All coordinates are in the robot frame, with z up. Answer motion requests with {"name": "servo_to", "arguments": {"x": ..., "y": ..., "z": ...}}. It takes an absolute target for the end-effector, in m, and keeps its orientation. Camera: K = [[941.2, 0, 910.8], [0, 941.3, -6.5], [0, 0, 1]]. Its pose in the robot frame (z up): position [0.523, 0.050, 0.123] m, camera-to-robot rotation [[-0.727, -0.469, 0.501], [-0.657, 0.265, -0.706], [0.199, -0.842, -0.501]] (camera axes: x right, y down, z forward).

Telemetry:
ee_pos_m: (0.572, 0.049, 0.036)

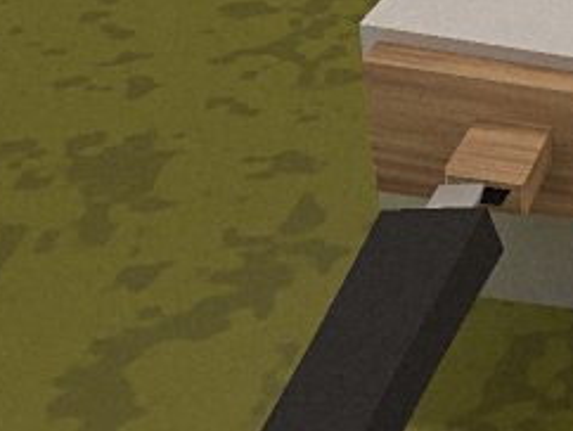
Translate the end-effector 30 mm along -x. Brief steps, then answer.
Now at (0.572, 0.049, 0.036)
Move by (-0.030, 0.000, 0.000)
x: 0.572 - 0.030 = 0.542
y: 0.049 + 0.000 = 0.049
z: 0.036 + 0.000 = 0.036
Answer: {"name": "servo_to", "arguments": {"x": 0.542, "y": 0.049, "z": 0.036}}
